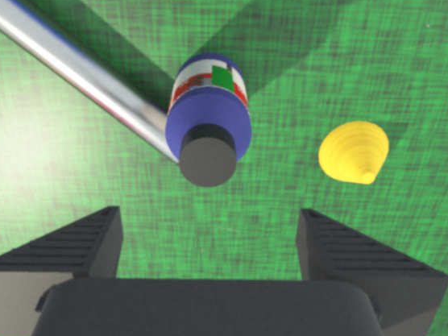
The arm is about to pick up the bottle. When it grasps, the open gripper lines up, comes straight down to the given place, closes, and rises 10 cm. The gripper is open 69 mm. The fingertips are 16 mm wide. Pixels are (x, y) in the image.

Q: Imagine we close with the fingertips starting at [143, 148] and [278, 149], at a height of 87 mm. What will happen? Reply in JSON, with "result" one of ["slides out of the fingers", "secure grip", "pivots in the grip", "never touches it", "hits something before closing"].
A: {"result": "secure grip"}
